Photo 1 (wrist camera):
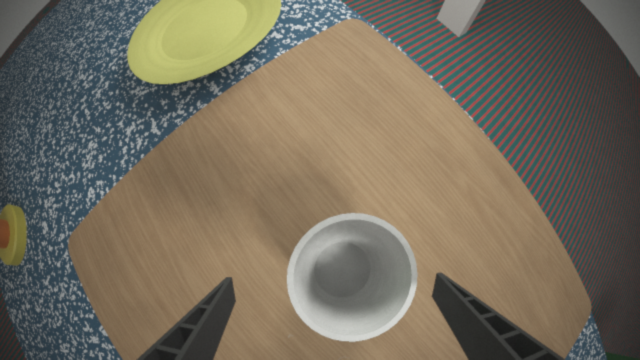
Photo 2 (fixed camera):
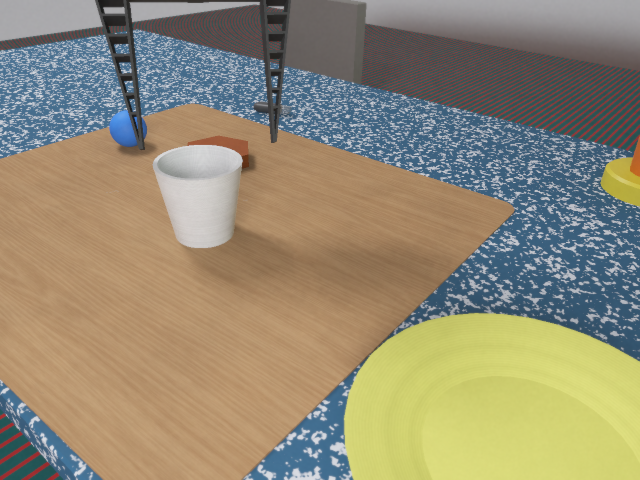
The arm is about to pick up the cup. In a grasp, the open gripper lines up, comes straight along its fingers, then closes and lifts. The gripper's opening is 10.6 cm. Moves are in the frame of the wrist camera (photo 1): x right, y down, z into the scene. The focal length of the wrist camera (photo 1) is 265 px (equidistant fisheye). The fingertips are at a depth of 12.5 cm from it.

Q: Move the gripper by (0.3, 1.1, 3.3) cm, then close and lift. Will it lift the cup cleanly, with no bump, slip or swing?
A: Yes.

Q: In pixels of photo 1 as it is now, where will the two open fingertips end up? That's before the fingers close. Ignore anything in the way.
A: (255, 285) and (417, 281)

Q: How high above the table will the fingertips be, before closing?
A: 4.7 cm

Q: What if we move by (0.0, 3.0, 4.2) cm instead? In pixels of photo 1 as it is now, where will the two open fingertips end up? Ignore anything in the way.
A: (255, 305) and (406, 301)

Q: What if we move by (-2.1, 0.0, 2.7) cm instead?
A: (216, 270) and (385, 271)

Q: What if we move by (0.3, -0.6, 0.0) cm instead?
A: (238, 279) and (440, 273)

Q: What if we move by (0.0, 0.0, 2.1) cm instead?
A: (244, 276) and (420, 272)

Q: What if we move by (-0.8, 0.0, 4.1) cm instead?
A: (241, 265) and (399, 263)

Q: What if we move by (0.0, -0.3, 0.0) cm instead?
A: (233, 284) and (434, 280)

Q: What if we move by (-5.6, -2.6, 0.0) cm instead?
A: (142, 234) and (331, 243)
